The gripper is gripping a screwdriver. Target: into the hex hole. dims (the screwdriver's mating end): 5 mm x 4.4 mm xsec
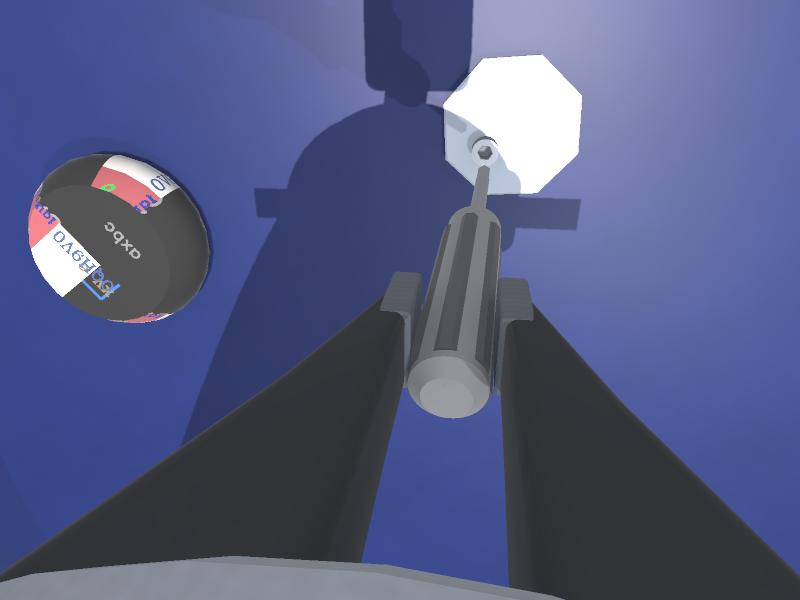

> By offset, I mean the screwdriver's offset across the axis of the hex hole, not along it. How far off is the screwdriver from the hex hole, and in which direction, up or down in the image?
2 mm down
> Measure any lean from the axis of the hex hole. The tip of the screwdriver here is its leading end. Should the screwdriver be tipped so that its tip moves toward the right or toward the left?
Its tip should move toward the left.
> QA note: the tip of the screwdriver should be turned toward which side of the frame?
Left
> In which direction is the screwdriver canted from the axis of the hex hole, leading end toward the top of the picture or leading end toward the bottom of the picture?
Up
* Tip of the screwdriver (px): (484,170)
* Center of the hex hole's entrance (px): (485,152)
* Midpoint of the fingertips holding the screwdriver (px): (458,308)
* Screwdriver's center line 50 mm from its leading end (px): (474,226)
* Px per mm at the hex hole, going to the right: 2.4
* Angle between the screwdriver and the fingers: 10.0 degrees
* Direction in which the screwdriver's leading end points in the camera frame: [0.18, -0.54, 0.82]
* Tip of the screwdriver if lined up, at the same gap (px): (486,165)
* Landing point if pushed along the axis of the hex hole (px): (483,157)
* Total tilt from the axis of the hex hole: 7.2 degrees
